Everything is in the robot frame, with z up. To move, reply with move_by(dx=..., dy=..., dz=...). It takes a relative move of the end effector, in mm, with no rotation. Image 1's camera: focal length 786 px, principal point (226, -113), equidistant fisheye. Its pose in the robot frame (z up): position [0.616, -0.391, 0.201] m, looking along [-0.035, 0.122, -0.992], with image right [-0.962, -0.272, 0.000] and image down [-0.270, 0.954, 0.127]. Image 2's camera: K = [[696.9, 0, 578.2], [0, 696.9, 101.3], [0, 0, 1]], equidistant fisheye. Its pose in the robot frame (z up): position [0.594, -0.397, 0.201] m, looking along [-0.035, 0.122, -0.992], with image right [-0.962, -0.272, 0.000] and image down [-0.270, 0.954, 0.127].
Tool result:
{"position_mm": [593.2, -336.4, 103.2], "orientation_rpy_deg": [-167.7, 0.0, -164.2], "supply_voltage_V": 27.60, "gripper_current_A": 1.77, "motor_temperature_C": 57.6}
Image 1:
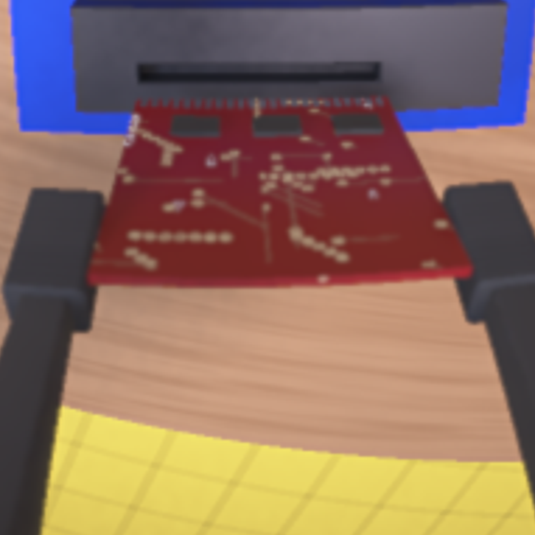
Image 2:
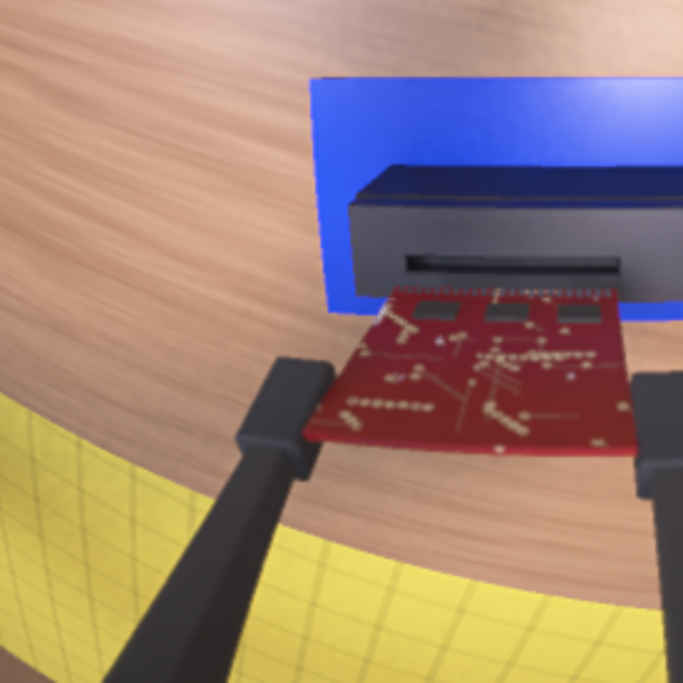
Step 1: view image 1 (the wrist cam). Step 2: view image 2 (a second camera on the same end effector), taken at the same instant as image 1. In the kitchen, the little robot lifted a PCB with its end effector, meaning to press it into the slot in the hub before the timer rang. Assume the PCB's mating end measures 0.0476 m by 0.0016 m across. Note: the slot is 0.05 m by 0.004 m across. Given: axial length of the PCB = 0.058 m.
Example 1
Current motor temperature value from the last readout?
57.6 C
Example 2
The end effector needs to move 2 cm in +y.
move_by(dx=0.0, dy=20.0, dz=0.0)
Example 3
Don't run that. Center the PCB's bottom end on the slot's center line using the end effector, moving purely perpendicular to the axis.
move_by(dx=0.1, dy=-0.5, dz=0.0)
